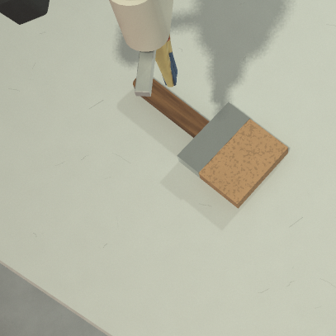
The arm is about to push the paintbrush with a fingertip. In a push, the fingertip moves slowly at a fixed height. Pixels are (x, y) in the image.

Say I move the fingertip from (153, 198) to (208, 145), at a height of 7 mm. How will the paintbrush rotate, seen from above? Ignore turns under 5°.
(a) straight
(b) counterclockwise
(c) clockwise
a
